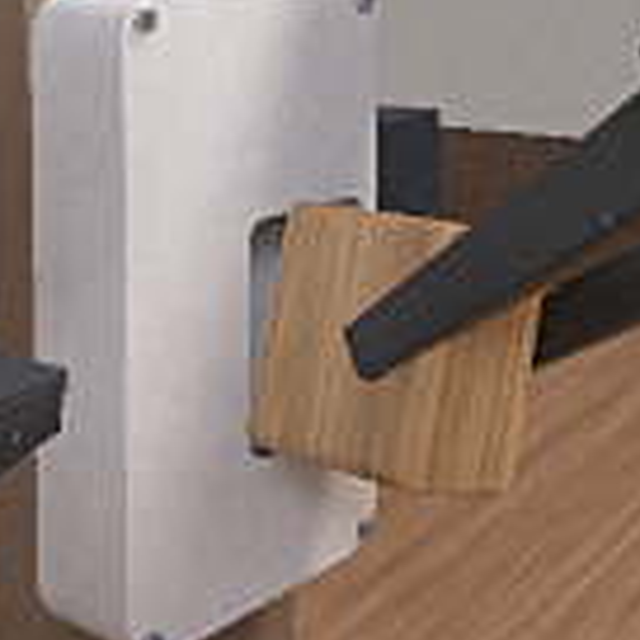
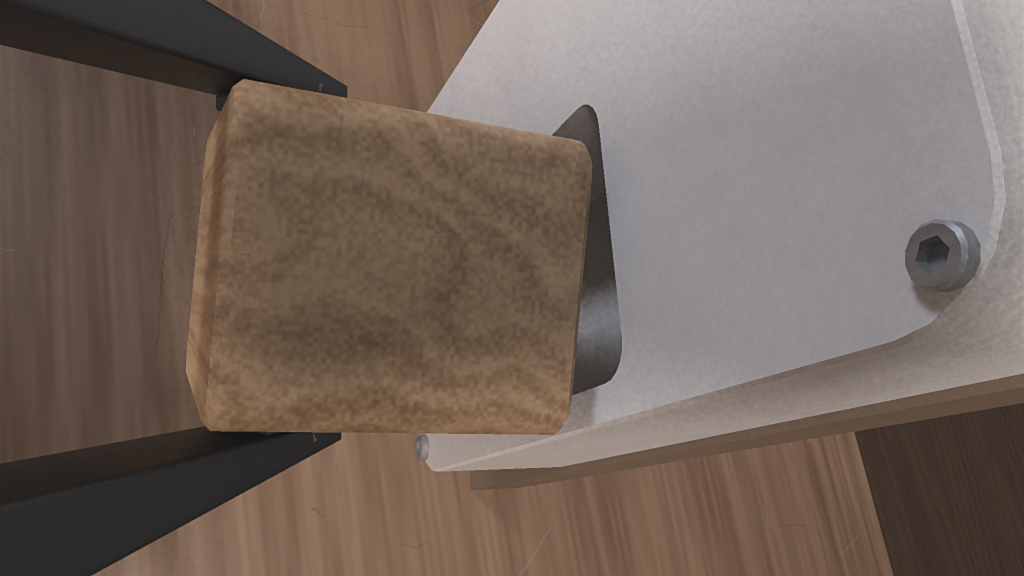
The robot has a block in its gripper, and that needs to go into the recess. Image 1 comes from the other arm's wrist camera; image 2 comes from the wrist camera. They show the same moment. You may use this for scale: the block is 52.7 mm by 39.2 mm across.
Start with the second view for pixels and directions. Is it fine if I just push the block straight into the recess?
Not yet. Roll the block 18.4° counterclockwise, as seen from its back end. Then slide it straight in.
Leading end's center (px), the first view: (322, 326)
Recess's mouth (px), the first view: (309, 323)
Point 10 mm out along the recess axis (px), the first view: (343, 331)
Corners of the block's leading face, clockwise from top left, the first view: (290, 200), (392, 226), (352, 444), (242, 438)
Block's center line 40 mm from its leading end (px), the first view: (465, 359)
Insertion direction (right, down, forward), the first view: [-0.78, -0.03, 0.63]
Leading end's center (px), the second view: (503, 283)
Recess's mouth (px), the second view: (525, 284)
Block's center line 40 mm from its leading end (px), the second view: (237, 258)
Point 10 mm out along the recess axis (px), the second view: (466, 281)
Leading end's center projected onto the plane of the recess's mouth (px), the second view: (525, 284)
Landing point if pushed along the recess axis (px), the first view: (309, 323)
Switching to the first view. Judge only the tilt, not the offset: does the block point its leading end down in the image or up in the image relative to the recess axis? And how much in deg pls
Down, 0.4°
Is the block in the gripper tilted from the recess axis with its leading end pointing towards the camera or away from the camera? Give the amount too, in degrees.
Away, 1.7°
